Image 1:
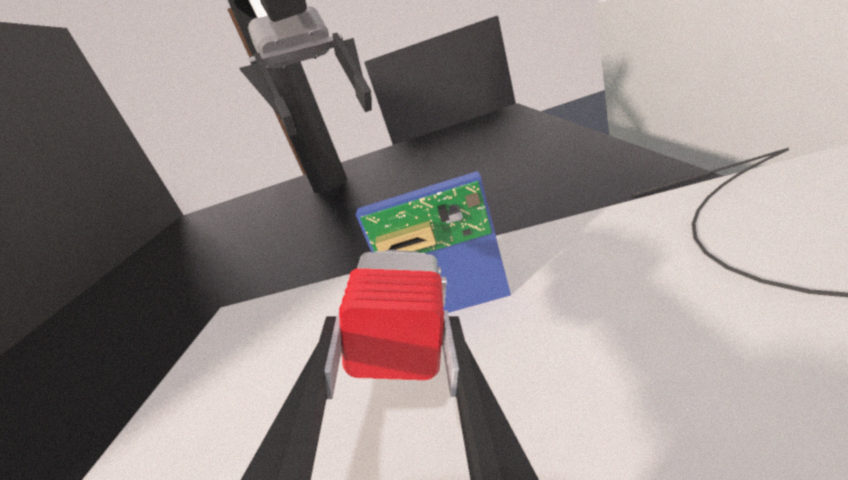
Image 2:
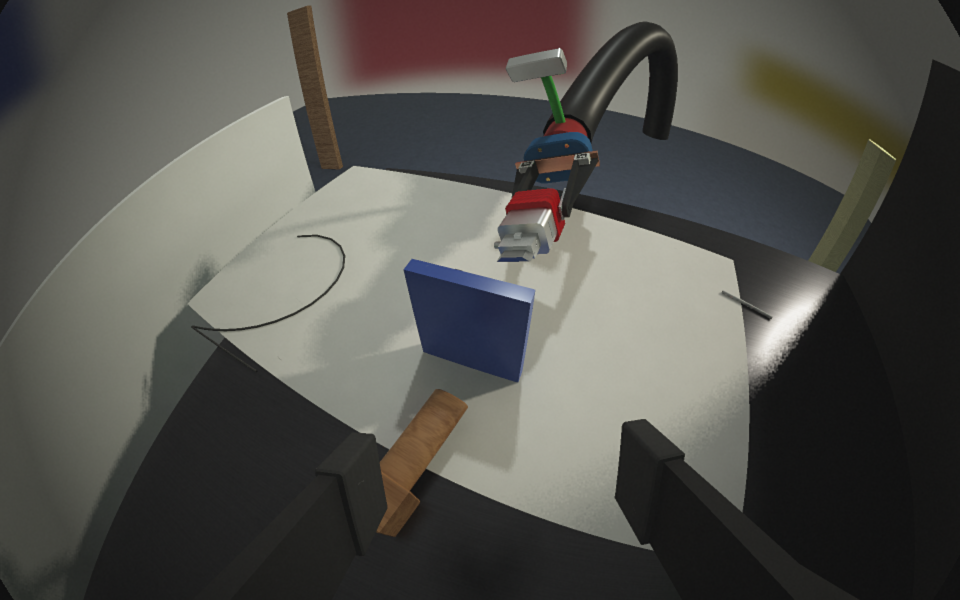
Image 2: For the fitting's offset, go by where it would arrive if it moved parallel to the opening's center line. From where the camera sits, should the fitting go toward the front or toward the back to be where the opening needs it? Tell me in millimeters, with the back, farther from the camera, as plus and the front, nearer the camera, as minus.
+8.1 mm
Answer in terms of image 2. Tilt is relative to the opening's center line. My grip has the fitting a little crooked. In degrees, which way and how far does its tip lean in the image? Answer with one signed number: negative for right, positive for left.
3°
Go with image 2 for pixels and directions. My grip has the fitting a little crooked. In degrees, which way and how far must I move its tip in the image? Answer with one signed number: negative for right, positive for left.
-3°
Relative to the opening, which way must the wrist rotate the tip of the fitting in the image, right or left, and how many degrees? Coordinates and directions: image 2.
Right, 3 degrees
